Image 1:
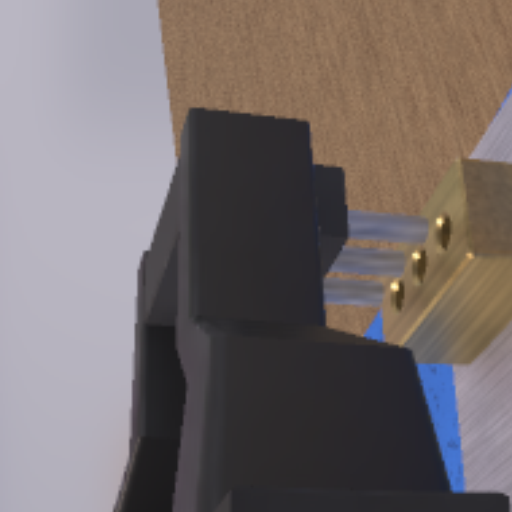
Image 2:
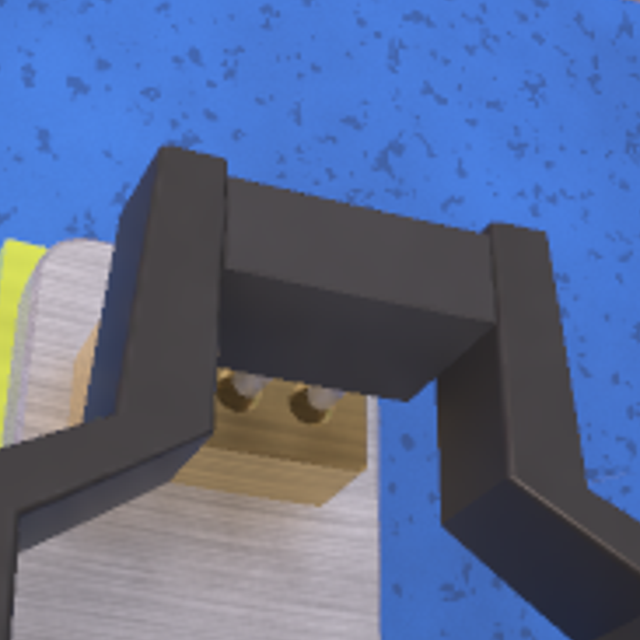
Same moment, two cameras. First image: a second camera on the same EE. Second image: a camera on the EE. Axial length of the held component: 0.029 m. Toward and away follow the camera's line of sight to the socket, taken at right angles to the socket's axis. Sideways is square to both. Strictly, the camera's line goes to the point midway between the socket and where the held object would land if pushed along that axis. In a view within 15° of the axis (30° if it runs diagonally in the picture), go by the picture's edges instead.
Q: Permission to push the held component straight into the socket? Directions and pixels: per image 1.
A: Yes. It's lined up and straight, so push it straight in.
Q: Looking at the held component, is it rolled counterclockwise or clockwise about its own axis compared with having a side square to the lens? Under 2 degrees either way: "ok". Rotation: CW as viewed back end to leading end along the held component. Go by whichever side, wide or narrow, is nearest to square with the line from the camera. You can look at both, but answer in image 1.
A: Counterclockwise
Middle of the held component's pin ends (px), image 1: (400, 263)
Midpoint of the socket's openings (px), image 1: (419, 265)
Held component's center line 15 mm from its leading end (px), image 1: (278, 253)
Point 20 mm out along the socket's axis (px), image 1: (256, 251)
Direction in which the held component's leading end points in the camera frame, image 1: [0.98, 0.13, 0.15]
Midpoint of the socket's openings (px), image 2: (237, 391)
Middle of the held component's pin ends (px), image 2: (247, 382)
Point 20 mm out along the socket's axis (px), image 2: (313, 305)
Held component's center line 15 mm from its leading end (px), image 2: (304, 318)
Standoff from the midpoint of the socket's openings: 2 mm
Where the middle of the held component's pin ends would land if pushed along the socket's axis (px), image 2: (238, 391)
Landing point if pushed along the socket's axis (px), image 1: (419, 265)
